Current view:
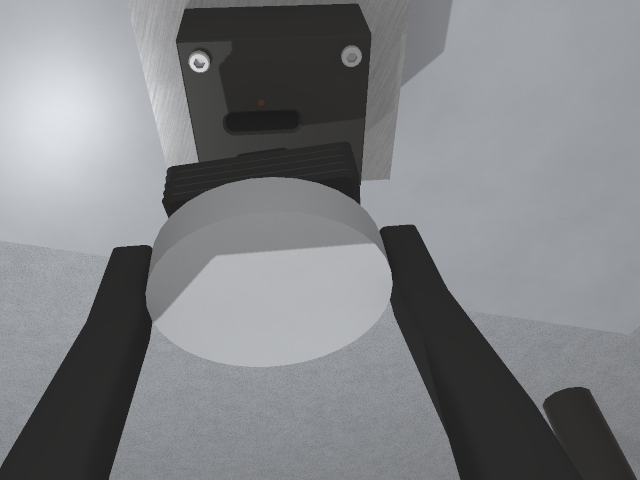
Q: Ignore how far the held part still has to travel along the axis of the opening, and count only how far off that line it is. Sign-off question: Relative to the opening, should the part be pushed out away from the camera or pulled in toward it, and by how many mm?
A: In toward the camera, 5.1 mm
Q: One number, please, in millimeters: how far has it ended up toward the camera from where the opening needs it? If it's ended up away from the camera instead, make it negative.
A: -5.1 mm
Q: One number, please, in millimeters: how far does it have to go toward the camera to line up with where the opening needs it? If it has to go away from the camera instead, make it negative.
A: +5.1 mm
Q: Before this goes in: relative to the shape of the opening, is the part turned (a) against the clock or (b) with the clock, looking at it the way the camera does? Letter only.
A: a
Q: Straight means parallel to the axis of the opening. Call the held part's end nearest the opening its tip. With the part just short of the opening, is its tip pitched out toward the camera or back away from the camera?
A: Out toward the camera
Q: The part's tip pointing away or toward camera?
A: toward
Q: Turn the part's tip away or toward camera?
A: away
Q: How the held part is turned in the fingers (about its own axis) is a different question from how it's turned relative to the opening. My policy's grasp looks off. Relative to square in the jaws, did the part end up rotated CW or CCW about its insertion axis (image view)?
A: CCW
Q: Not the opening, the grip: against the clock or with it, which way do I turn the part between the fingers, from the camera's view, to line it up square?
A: with
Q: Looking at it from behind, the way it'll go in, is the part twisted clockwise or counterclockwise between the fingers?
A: counterclockwise
